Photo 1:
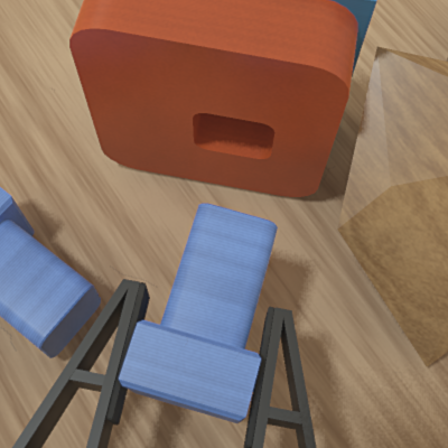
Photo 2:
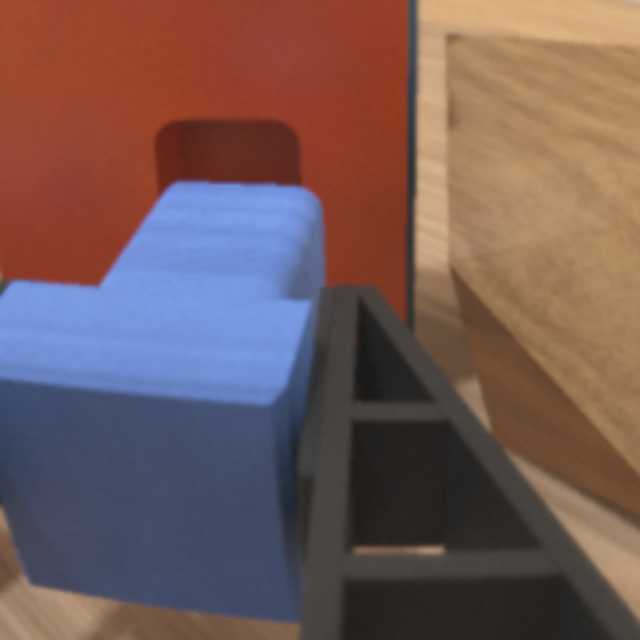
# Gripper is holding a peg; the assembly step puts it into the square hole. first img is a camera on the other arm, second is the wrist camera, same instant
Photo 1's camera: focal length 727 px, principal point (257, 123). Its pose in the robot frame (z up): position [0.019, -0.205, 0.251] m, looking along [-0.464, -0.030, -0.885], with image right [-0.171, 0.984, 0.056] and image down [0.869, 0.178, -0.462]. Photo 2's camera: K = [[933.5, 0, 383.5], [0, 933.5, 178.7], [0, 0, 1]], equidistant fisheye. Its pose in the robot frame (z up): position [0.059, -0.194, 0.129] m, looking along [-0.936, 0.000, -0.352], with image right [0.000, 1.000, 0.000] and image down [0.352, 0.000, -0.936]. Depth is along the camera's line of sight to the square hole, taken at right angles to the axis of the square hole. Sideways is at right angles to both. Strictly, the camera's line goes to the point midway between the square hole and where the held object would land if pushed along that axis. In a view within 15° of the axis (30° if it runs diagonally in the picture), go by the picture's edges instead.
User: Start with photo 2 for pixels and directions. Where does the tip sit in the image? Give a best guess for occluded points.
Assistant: (245, 257)
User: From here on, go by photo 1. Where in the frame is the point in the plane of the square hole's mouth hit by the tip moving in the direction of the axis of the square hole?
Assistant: (254, 140)
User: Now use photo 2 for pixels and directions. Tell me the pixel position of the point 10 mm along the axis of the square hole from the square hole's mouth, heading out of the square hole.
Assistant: (217, 217)
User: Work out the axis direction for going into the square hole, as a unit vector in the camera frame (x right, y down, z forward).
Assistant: [0.00, -0.35, 0.94]
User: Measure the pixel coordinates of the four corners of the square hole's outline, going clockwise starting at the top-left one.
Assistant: (151, 120), (299, 118), (304, 257), (163, 255)
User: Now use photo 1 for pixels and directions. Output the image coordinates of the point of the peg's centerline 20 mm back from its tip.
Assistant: (214, 302)
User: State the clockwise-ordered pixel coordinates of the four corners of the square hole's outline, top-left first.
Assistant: (192, 110), (276, 125), (269, 161), (193, 147)
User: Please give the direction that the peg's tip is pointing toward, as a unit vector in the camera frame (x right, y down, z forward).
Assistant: [0.27, -0.88, 0.40]
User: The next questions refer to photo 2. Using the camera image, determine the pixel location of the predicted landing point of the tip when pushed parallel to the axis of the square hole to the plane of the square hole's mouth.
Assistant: (267, 188)
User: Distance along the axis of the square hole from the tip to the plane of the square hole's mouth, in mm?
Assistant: 22.9 mm
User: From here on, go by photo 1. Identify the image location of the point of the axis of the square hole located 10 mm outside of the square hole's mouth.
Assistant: (225, 171)
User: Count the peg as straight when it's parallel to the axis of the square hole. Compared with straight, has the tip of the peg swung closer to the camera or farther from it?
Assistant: closer
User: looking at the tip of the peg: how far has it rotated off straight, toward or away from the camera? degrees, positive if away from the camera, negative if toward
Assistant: -4°
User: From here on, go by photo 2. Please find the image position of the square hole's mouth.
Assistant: (228, 189)
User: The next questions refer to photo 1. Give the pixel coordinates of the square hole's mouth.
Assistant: (232, 137)
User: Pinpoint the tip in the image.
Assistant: (237, 222)
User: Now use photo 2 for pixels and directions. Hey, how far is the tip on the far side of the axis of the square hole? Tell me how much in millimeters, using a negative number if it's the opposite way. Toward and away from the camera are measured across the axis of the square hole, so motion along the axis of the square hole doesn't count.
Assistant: -2.3
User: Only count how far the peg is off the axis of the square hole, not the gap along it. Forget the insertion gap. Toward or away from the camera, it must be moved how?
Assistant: Away from the camera
